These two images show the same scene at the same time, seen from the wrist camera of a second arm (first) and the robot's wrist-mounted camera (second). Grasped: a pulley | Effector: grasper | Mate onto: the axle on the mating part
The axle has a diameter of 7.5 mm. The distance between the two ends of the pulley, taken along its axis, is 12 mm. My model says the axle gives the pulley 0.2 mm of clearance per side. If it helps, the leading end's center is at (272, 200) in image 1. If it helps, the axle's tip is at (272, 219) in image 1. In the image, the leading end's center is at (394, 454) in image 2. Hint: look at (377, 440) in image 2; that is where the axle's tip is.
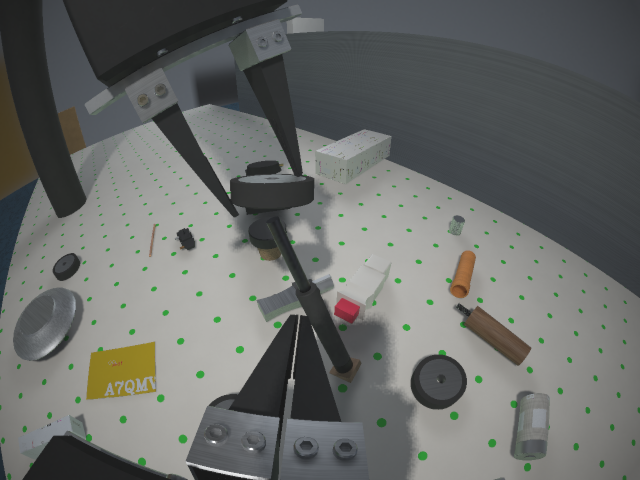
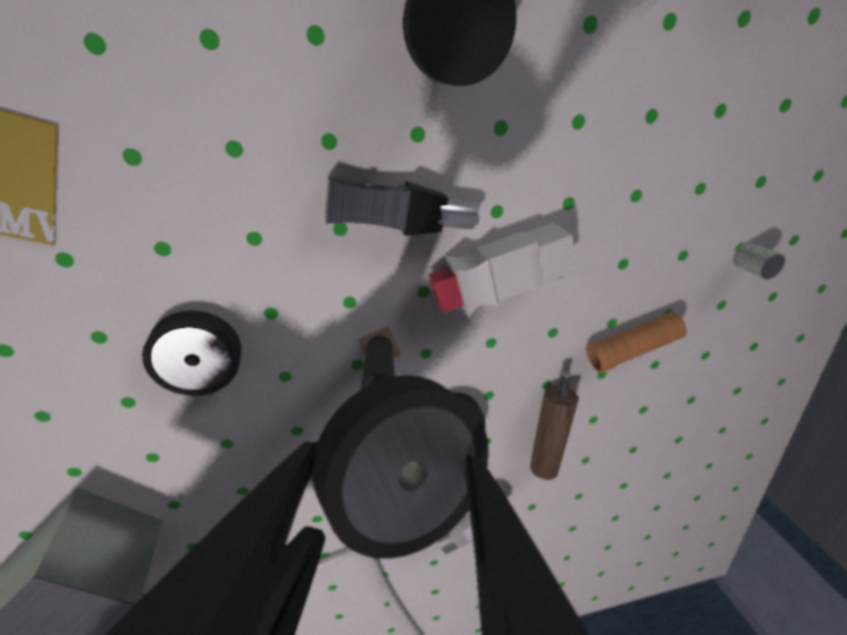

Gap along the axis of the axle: 10 mm
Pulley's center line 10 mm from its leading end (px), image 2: (410, 472)
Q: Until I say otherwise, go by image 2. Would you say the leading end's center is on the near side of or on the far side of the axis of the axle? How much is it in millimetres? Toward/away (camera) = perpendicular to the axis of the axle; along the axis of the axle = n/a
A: 0 mm
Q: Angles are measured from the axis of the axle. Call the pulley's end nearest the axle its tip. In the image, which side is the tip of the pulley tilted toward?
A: Left
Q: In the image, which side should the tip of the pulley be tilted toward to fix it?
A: Right
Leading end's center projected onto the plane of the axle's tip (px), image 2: (393, 439)
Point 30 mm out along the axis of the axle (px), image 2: (375, 493)
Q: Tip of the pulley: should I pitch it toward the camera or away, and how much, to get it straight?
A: Away, 5°
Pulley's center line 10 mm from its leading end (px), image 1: (272, 181)
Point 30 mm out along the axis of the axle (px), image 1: (249, 169)
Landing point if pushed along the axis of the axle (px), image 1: (279, 215)
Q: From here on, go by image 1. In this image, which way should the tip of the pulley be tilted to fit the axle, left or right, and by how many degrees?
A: Right, 23 degrees
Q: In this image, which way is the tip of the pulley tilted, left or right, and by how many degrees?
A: Left, 23 degrees
